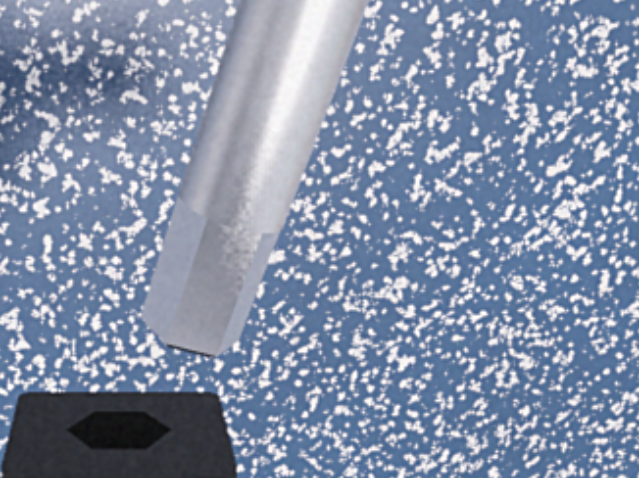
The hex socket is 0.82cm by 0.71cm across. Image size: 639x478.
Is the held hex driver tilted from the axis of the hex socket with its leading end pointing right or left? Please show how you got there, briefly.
Leading end at [187, 334]
20 mm back along its center line: [282, 61]
If it were straight, that would be at [196, 43]
The difference has a component of 83.3 px right
At about 15.61 px/mm, that's 83.3 / 15.61 = 5.3 mm
Its rear end leans asin(5.3 / 20) = 15° that way, so its leading end points left
So: left

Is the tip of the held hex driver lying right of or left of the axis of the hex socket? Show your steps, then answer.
Leading end at [187, 334], hex socket at [119, 429]
Gap along the axis ≈ 7.7 mm
Pushed straight in, it lands at [184, 430]
Its miss has a component of 65.7 px right
Scale that way ≈ 12.97 px/mm
Offset = 65.7 / 12.97 = 5.1 mm
So: right

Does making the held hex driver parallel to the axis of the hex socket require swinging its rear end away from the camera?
yes

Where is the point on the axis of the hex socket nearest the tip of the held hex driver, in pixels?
[119, 334]

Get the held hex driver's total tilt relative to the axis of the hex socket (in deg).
17°
